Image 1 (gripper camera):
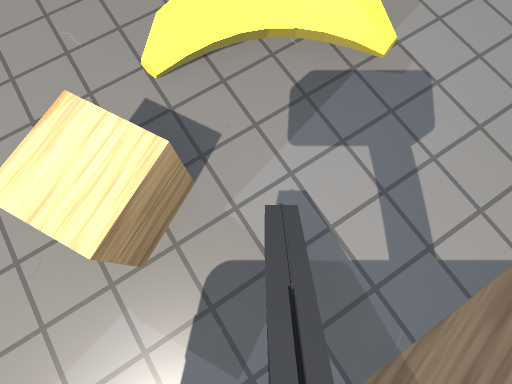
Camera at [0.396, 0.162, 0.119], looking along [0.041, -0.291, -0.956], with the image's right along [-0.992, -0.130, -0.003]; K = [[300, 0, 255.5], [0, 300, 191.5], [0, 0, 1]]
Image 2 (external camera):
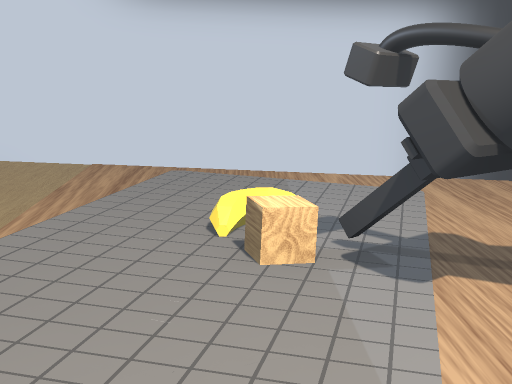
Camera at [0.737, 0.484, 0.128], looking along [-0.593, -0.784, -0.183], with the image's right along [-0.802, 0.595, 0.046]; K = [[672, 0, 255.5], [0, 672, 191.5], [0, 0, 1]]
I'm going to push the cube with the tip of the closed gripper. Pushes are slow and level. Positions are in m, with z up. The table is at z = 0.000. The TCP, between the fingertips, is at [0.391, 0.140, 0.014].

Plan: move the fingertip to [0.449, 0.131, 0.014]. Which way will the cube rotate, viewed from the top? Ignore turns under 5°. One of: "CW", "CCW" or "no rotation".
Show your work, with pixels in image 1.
The push goes from [280, 222] to [127, 178].
In image 1, it goes mostly left.
The center of mass is at [107, 187]. Projected to the push's height, it's at [115, 192].
The push's line passes above the center of mass.
Pushing left, above the center of mass, turns it counterclockwise.
Answer: CCW
